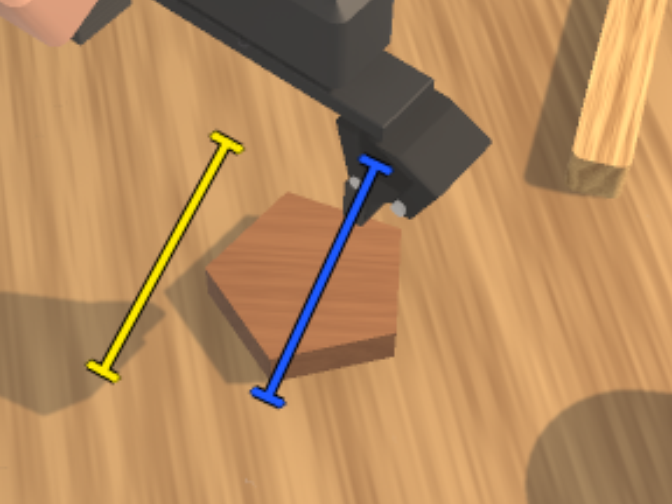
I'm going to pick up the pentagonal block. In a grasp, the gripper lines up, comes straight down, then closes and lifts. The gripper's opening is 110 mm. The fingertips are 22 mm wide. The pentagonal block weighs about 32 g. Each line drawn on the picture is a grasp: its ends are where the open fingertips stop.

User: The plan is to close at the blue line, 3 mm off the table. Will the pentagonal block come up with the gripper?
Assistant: Yes
